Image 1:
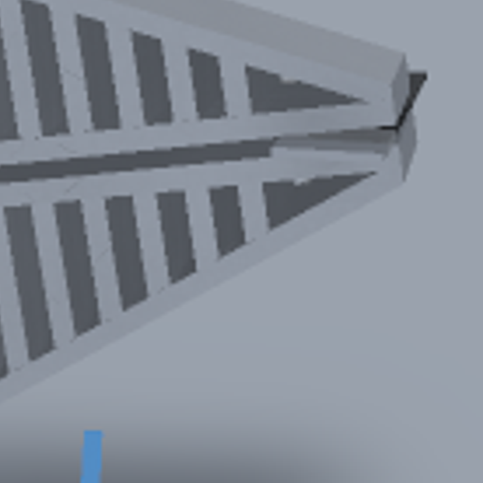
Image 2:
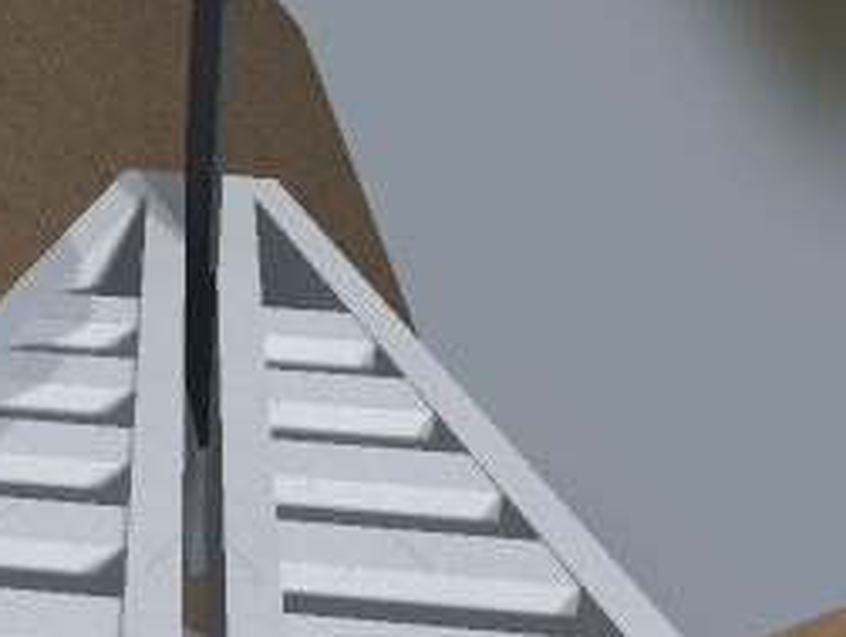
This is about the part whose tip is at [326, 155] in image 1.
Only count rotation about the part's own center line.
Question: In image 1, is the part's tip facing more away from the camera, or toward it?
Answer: Toward

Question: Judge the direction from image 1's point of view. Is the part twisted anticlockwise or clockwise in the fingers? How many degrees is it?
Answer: 8° clockwise

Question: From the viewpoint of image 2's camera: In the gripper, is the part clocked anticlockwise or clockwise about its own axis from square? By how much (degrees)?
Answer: 8° anticlockwise

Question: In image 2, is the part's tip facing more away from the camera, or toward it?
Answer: Away

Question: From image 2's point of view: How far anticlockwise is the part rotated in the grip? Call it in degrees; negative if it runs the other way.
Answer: 8

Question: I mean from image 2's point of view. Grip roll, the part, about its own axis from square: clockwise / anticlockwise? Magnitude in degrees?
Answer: 8° anticlockwise
